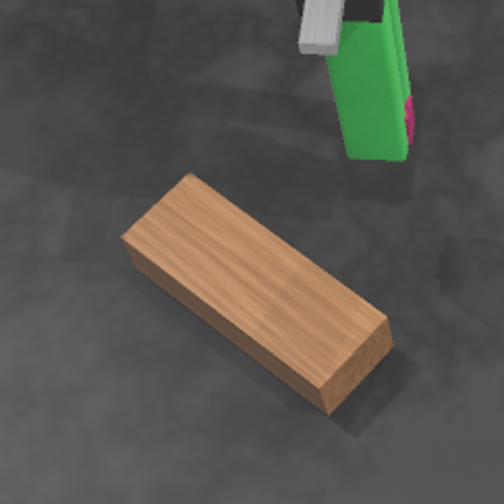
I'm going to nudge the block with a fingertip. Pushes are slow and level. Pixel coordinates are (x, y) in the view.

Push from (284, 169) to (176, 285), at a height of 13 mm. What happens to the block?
It slides, and turns counterclockwise by about 45° (seen from above).
